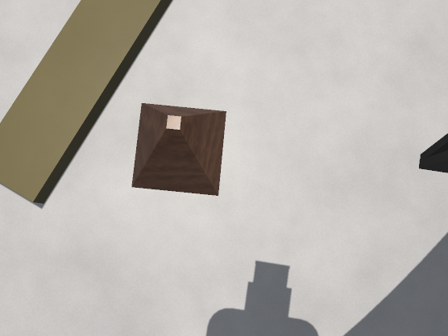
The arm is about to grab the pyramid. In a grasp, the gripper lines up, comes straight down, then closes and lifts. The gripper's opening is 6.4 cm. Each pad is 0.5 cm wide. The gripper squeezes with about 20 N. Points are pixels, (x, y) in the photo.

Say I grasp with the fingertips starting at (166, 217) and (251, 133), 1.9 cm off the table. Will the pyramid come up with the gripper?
No.
